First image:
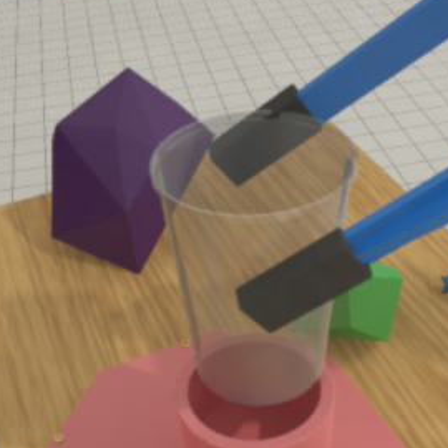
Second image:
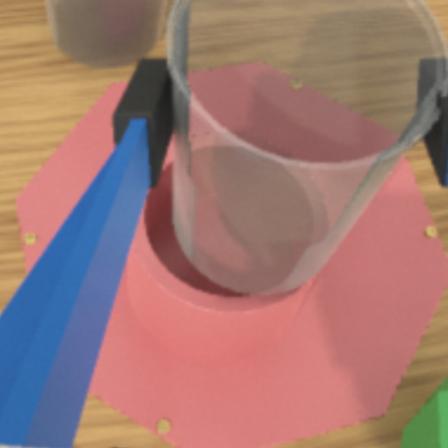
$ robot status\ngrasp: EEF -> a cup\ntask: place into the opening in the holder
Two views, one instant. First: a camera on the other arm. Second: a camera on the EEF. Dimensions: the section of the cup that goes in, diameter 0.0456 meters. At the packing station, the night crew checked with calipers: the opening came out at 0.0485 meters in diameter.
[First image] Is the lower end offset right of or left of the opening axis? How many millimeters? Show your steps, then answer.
Lower end at (259, 358), opening at (253, 387)
Gap along the axis ≈ 8.0 mm
Pushed straight in, it lands at (260, 373)
Its miss has a component of 7.0 px right
Scale that way ≈ 2.75 px/mm
Offset = 7.0 / 2.75 = 2.5 mm
Final answer: 2.5 mm right

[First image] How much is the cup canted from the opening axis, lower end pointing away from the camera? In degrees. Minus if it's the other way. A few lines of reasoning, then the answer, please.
Lower end at (259, 358)
50 mm back along its center line: (255, 242)
If it were straight, that would be at (256, 243)
The difference has a component of 0.8 px farther from the camera
At about 1.94 px/mm, that's 0.8 / 1.94 = 0.4 mm
Its top leans asin(0.4 / 50) = 0° that way
Final answer: 0

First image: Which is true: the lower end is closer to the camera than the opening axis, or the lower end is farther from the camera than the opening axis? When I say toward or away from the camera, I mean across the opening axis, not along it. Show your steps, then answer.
The first image: lower end at (259, 358), opening at (253, 387)
The second image: lower end at (256, 217), opening at (229, 217)
Let g be the gap along the axis, d the offset away from the first image's camera, and s the offset to the right in the first image
s ≈ 2.6 mm
In the first image it looks 10.6 mm out along the axis: 0.68 g + 0.74 d - 0.01 s = 10.6
In the second image it looks 7.1 mm across the axis (right is positive): 1.0 d + 0.05 s = 7.1
Solving: g = 8.0 mm, d = 7.0 mm
Final answer: farther
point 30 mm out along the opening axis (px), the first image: (251, 326)
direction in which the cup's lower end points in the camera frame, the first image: [0.06, 0.69, 0.72]
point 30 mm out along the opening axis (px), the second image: (242, 165)
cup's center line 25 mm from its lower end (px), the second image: (270, 173)
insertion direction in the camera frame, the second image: [-0.16, 0.59, 0.79]
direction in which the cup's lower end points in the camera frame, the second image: [-0.17, 0.59, 0.79]
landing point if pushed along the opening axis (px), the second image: (252, 230)
